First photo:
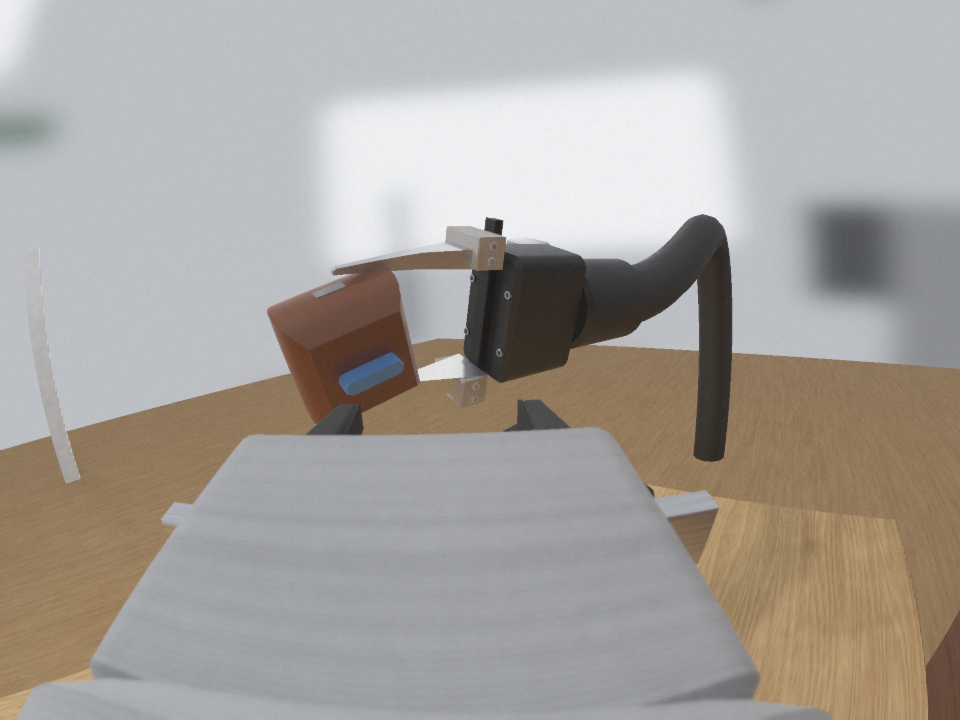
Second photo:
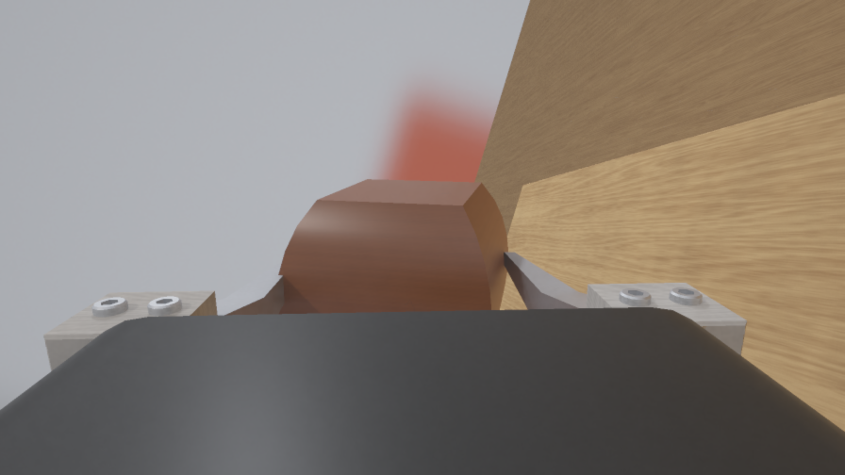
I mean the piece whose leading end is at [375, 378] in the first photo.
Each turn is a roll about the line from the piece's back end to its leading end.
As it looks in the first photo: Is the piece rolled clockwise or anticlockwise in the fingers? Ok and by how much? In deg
Anticlockwise, 15°
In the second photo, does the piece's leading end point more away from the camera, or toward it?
Away
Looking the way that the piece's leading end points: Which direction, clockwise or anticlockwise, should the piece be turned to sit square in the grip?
Anticlockwise
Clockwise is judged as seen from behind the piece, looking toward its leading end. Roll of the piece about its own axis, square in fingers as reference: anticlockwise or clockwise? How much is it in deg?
Clockwise, 15°
